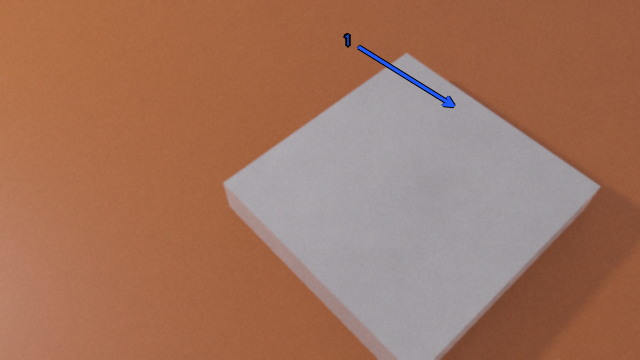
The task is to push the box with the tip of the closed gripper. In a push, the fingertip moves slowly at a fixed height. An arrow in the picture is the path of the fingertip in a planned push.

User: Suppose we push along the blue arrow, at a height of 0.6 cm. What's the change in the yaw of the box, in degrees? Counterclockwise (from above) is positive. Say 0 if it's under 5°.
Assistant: -23
